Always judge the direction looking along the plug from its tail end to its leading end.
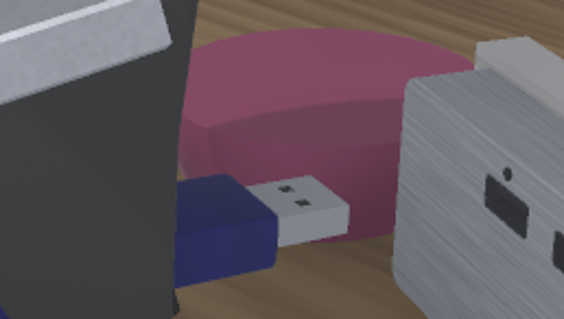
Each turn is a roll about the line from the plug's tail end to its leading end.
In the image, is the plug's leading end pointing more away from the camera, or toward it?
away
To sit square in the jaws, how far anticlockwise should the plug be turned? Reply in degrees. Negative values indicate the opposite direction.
0
